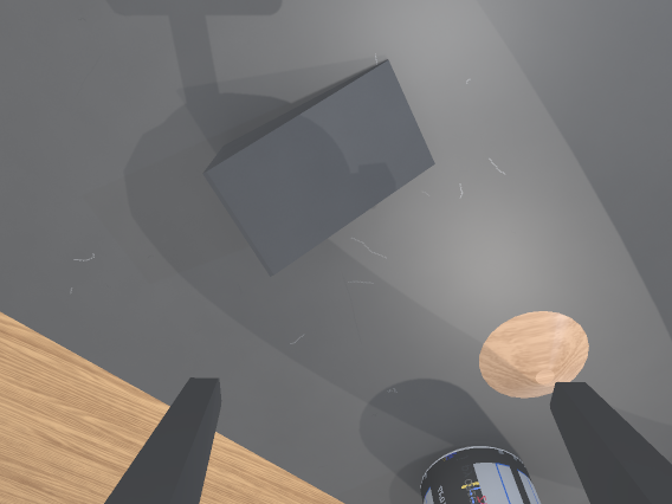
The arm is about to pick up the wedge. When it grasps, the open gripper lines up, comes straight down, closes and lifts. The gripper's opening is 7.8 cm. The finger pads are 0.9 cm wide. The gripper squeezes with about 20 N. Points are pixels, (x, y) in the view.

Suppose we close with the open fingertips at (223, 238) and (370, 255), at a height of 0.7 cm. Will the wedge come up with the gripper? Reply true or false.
false
